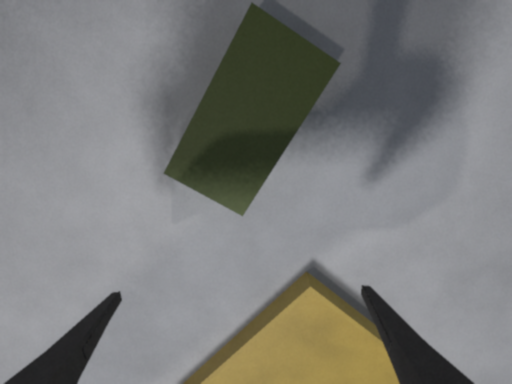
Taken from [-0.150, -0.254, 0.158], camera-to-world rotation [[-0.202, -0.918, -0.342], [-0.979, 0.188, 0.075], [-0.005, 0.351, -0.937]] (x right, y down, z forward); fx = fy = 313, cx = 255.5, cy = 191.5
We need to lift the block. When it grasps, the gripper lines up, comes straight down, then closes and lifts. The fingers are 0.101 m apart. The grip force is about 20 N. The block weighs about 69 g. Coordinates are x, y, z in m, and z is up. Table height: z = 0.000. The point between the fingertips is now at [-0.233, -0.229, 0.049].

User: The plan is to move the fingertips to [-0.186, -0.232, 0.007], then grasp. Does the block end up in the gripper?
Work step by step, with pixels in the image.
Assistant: Open fingertips: [128, 163] and [332, 157]
Their height above the table: 0.007 m
Way in: clear.
The fingers overlap it by 0.017 m from their tips.
Width at the pads: 0.049 m
Once gripped, the pads press on it about 15° from head-on.
Weight: about 69 g
Center of mass: [247, 118], 0.026 m horizontally from the middle of where it's gripped
The pads can hold that.
Answer: Yes

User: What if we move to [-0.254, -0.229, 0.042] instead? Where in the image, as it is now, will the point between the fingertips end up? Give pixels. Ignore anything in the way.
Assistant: [251, 319]

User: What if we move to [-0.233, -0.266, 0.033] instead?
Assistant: [320, 256]

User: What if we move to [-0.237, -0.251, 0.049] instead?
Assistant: [292, 293]

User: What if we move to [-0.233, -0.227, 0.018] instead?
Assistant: [239, 254]

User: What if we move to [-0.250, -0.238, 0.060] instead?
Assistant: [270, 342]
